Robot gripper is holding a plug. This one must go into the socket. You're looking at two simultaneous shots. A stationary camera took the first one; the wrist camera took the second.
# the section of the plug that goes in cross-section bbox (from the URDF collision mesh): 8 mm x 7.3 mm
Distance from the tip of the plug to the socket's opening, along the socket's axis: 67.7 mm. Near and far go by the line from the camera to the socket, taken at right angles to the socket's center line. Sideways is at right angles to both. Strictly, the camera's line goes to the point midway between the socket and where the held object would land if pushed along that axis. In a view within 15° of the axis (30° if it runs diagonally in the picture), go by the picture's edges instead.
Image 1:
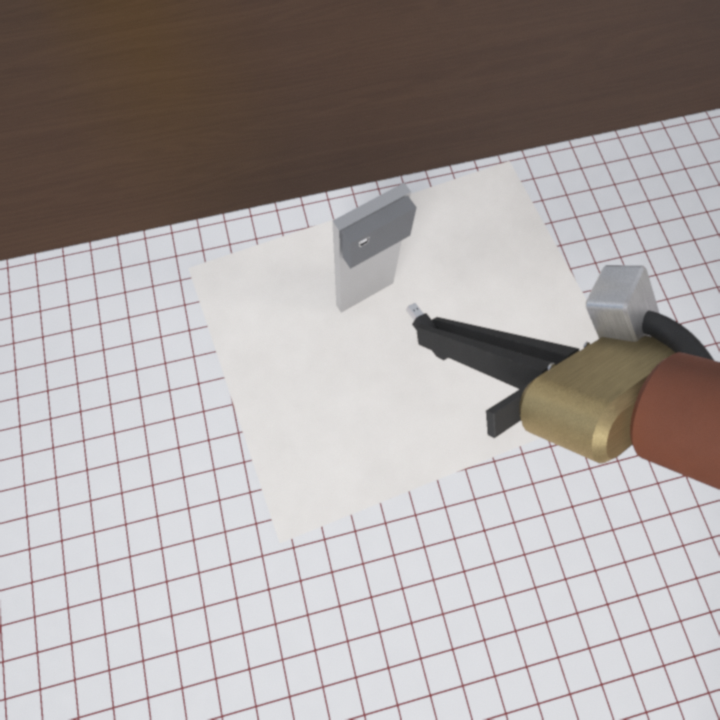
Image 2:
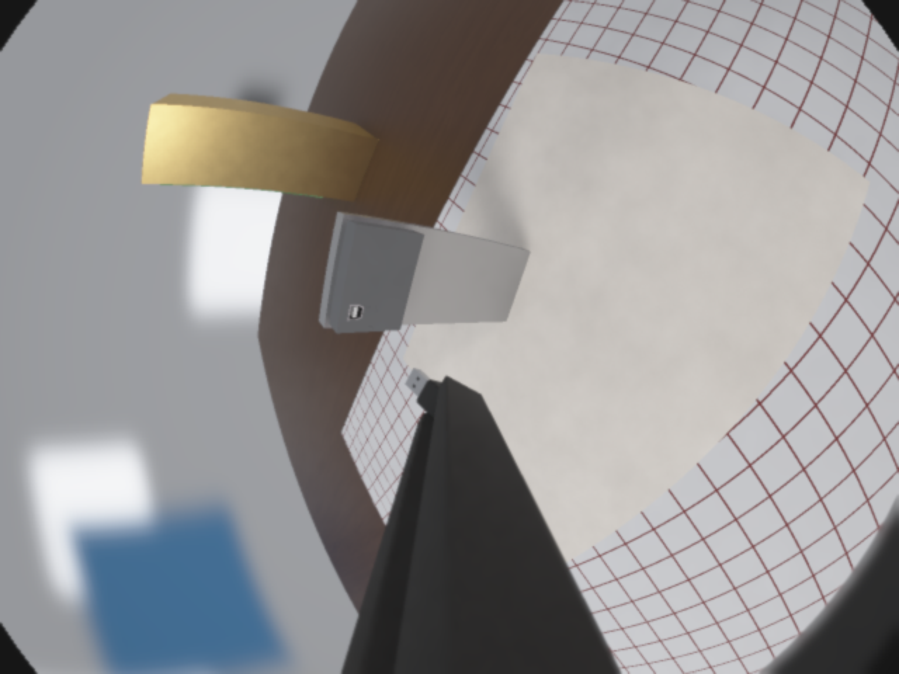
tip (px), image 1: [409, 306]
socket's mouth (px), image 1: [364, 242]
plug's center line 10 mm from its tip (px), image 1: [417, 316]
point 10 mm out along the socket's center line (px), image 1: [370, 251]
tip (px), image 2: [415, 377]
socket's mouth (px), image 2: [355, 312]
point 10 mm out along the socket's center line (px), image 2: [362, 319]
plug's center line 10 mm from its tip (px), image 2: [428, 389]
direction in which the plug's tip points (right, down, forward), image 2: [-0.59, -0.43, 0.68]
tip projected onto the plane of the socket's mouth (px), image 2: [352, 312]
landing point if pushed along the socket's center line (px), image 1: [364, 240]
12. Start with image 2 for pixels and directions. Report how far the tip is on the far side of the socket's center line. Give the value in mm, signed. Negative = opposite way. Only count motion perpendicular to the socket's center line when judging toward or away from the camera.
-2
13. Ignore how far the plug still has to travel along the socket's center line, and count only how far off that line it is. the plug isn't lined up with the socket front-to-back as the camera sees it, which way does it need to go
back, away from the camera
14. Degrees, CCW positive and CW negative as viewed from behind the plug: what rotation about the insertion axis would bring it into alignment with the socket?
19°
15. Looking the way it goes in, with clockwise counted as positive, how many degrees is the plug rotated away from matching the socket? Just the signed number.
+19
